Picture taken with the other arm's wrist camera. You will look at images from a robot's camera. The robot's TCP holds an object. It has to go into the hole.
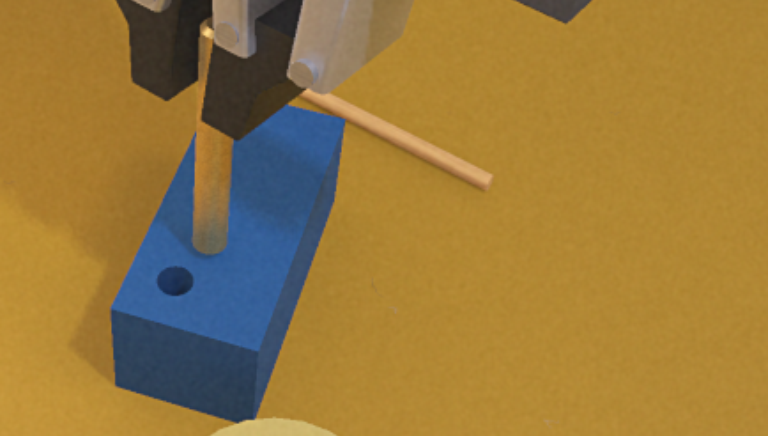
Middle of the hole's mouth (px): [175, 280]
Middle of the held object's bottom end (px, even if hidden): [209, 245]
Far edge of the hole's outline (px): [175, 266]
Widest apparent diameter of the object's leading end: 25 px
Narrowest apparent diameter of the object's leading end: 17 px
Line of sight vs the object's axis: 45 deg
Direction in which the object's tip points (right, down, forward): [-0.04, 0.75, 0.66]
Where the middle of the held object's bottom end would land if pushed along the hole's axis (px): [209, 250]

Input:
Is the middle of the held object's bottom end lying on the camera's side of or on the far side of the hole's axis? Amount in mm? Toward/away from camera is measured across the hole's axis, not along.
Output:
8.0 mm to the far side

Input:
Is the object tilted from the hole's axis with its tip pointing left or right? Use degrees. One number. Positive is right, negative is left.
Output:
-1

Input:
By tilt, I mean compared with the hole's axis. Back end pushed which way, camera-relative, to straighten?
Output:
Toward the camera.

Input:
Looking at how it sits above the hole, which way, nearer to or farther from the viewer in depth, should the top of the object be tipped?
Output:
Toward the viewer
